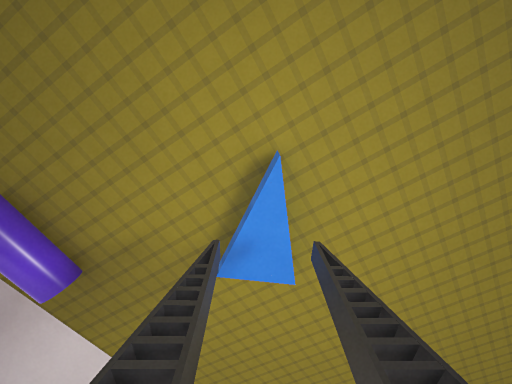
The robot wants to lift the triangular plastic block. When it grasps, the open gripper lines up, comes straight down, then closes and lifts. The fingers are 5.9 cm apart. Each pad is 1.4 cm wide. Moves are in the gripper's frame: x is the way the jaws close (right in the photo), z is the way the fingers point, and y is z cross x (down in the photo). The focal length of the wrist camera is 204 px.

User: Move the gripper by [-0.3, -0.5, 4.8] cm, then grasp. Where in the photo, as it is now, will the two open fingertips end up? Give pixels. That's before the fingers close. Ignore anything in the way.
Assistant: [224, 207] and [293, 208]

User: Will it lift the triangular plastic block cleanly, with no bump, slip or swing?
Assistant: Yes.

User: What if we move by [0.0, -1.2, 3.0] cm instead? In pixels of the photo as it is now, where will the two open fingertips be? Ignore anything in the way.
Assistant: [225, 210] and [303, 212]

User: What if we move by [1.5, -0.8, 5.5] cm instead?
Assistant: [247, 201] and [314, 203]
